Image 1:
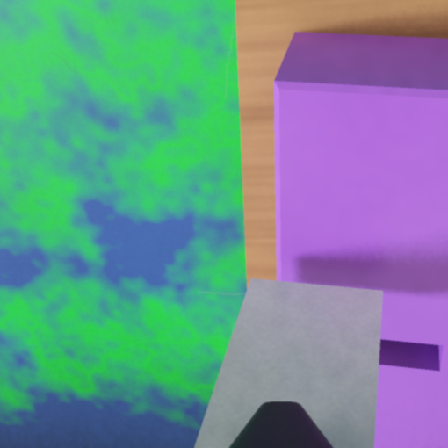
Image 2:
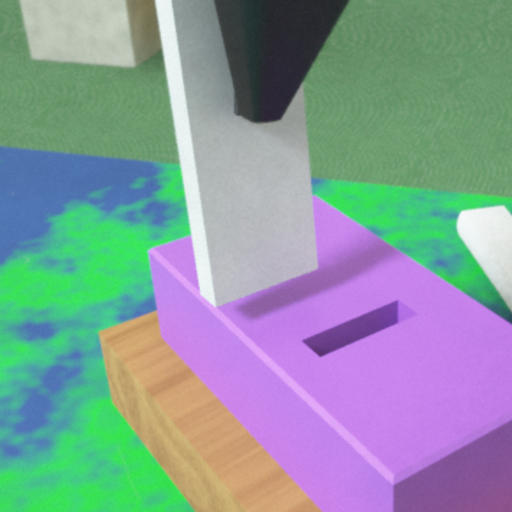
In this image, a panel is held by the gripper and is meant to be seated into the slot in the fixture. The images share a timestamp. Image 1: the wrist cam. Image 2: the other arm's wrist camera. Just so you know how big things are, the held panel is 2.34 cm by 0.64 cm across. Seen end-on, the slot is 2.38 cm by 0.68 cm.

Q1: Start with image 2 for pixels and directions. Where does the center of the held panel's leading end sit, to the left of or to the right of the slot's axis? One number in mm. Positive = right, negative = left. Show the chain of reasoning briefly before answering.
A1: Tip at (260, 282), slot at (361, 327)
Gap along the axis ≈ 6.5 mm
Pushed straight in, it lands at (263, 308)
Its miss has a component of 96.6 px left
Scale that way ≈ 4.98 px/mm
Offset = 96.6 / 4.98 = 19.4 mm
Final answer: -19.4

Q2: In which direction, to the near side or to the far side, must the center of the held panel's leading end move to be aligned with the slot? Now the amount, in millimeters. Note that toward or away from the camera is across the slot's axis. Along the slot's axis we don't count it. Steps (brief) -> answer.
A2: Image 2: tip at (260, 282), slot at (361, 327)
Image 1: tip at (315, 298), slot at (379, 352)
Let g be the gap along the axis, d the offset away from image 2's camera, and s the offset to the right in image 2
s ≈ -19.4 mm
In image 2 it looks 9.6 mm out along the axis: 0.82 g + 0.57 d + 0.04 s = 9.6
In image 1 it looks -8.3 mm out along the axis: 0.69 g - 0.61 d + 0.38 s = -8.3
Solving: g = 6.5 mm, d = 8.9 mm
Final answer: 8.9 mm to the near side

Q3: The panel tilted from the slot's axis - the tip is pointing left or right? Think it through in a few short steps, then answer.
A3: Tip at (260, 282)
30 mm back along its center line: (244, 142)
If it were straight, that would be at (248, 144)
The difference has a component of 4.6 px left
At about 5.44 px/mm, that's 4.6 / 5.44 = 0.8 mm
Its tail end leans asin(0.8 / 30) = 2° that way, so its tip points right
Final answer: Right
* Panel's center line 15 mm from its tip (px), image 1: (305, 354)
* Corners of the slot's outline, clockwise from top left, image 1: (319, 333), (443, 345), (439, 371), (319, 358)
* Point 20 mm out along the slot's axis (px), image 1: (375, 433)
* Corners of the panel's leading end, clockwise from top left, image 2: (200, 295), (301, 258), (318, 269), (215, 308)
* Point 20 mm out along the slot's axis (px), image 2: (358, 239)
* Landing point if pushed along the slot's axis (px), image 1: (319, 275)

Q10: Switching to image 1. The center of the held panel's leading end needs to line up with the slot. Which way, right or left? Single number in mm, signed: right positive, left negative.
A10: 12.9

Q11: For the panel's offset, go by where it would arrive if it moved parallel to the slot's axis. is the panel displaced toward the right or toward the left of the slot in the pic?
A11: toward the left
